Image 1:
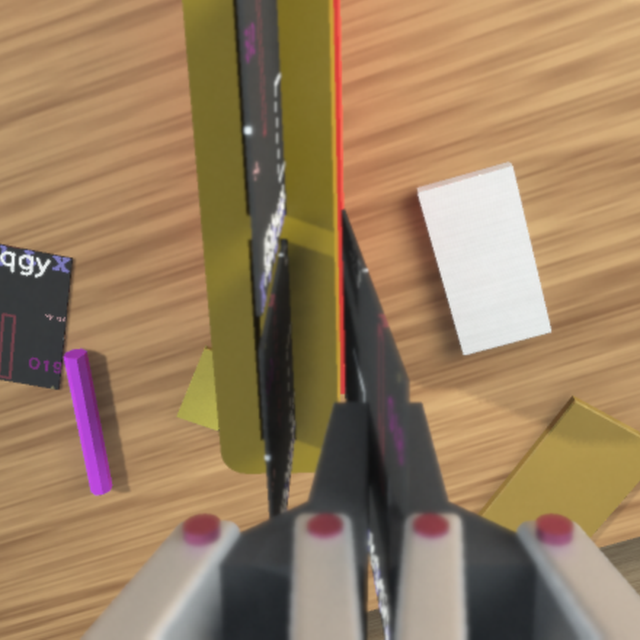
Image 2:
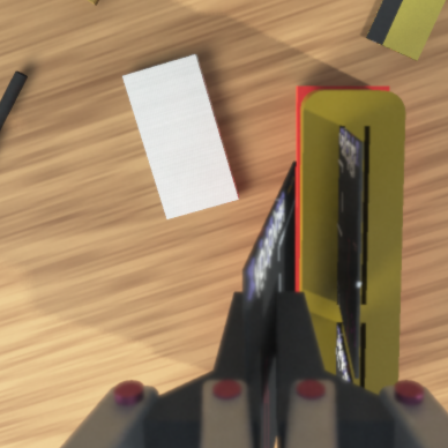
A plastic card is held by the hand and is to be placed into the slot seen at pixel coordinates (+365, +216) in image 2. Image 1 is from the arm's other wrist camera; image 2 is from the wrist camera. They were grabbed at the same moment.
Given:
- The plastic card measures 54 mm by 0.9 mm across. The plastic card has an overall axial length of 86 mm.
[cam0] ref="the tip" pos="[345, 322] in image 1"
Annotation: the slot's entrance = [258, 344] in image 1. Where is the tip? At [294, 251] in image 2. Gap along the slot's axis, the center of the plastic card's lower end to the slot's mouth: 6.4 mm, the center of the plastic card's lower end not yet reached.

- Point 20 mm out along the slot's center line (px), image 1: [248, 388]
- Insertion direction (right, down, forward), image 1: [-0.03, -0.37, 0.93]
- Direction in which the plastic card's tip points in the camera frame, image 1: [-0.13, -0.29, 0.95]
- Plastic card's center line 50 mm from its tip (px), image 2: [274, 327]
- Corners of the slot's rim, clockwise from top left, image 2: [364, 127], [370, 127], [366, 302], [360, 302]
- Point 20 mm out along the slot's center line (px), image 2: [373, 231]
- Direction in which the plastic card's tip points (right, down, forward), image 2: [0.13, -0.21, 0.97]
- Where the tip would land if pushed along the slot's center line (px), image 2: [294, 245]
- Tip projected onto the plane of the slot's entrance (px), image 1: [345, 309]

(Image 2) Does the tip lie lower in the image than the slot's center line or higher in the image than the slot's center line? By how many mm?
Lower, 9.0 mm

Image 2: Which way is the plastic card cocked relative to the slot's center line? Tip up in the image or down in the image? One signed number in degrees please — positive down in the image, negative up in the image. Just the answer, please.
-4.9

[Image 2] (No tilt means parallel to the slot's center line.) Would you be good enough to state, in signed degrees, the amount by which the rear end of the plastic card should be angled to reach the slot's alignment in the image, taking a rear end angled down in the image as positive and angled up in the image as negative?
-4.9°

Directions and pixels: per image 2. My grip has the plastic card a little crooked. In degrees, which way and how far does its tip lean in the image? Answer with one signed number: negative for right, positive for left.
-5.6°

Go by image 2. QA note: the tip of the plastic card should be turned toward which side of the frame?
Left

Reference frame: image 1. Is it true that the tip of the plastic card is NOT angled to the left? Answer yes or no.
no

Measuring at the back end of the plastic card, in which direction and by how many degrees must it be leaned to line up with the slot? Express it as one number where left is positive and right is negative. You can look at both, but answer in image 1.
+4.9°
